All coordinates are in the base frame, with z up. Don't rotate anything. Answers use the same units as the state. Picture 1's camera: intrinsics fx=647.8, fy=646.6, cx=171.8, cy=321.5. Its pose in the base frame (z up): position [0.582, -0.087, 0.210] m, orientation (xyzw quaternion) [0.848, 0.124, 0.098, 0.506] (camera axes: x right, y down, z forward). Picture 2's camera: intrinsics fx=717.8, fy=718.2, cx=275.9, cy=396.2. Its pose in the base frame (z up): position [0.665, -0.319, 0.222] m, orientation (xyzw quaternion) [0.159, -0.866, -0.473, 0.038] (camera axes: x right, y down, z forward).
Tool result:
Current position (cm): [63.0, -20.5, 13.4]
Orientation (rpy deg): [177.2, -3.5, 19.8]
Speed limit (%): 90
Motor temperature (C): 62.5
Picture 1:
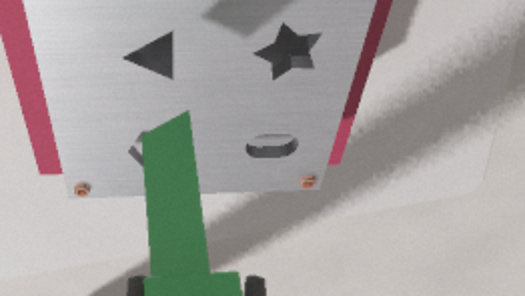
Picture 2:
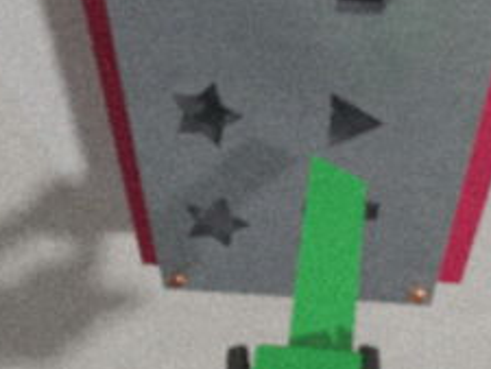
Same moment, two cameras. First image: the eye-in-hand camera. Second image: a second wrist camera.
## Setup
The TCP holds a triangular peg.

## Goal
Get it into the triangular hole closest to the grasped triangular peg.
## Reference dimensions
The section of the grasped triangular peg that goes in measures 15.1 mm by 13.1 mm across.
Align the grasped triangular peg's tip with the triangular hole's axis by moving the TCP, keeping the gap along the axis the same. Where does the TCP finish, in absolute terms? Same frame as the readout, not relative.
[62.5, -20.3, 13.4]
